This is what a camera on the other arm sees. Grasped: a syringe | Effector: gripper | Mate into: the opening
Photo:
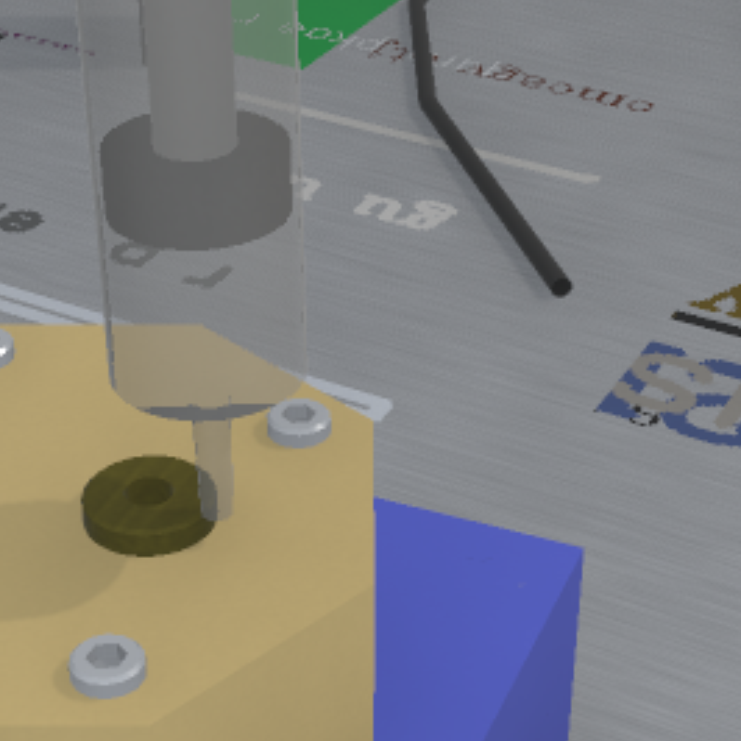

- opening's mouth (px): [148, 491]
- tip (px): [217, 512]
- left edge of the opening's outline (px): [124, 493]
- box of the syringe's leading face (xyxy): [201, 503, 232, 521]
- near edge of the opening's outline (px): [149, 506]
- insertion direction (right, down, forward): [0.00, 0.83, 0.57]
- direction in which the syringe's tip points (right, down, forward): [0.01, 0.85, 0.53]
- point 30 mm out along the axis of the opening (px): [128, 215]
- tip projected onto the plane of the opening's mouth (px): [217, 514]
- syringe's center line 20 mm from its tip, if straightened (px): [208, 332]
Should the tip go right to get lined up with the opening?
no
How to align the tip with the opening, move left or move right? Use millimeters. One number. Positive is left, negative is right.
6.4
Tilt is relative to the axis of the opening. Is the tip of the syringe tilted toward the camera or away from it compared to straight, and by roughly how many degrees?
Toward the camera, 2°
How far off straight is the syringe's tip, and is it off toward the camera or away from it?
2°, toward the camera
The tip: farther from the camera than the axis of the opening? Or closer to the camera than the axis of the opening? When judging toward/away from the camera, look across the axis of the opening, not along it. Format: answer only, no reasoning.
closer
